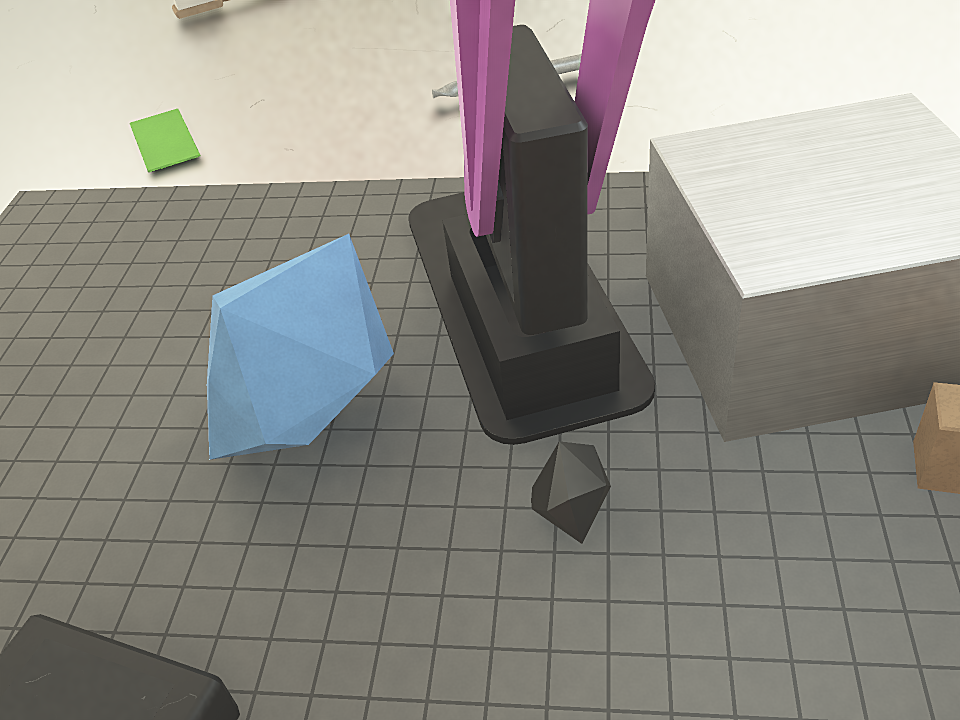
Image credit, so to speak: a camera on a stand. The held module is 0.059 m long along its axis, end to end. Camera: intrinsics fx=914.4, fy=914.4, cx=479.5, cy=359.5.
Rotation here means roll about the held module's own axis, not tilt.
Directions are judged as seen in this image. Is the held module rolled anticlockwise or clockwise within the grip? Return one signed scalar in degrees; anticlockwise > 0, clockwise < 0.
-2
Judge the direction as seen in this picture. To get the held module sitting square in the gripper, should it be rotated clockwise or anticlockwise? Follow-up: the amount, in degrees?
anticlockwise, 2 deg
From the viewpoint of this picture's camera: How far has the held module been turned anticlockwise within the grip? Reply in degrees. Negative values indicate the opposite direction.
-2
